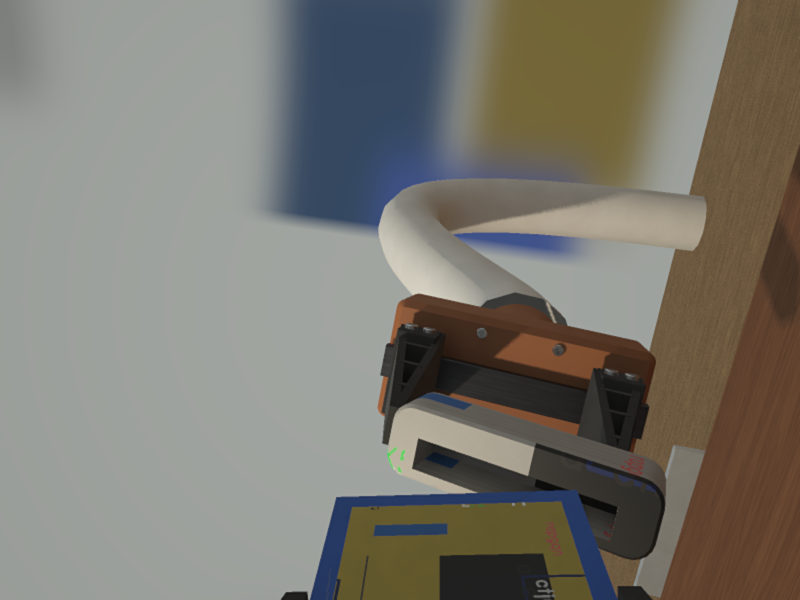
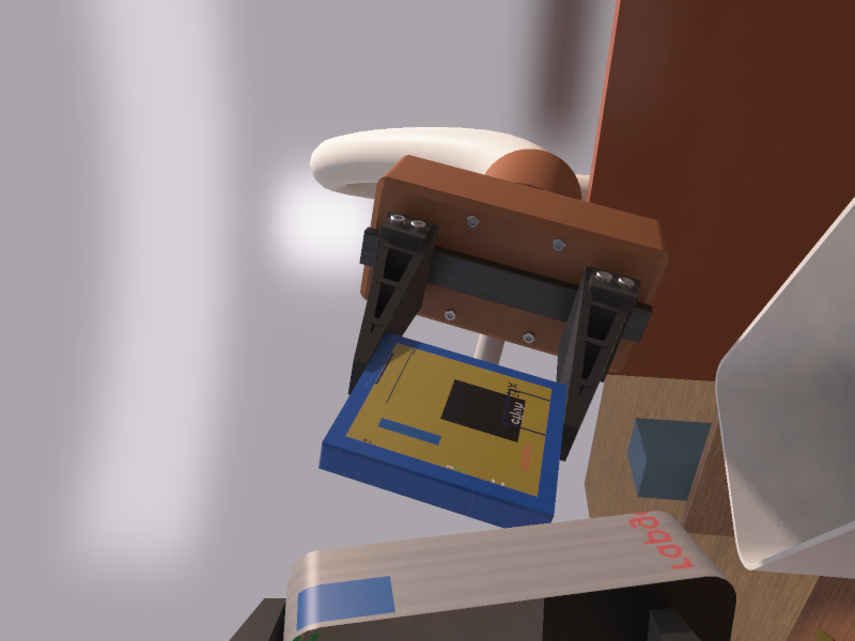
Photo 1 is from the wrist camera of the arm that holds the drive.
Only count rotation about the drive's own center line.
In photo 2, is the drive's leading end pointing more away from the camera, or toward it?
toward
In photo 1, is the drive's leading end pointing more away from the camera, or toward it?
away
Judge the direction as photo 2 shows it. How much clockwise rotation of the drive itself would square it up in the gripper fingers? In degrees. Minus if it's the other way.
0
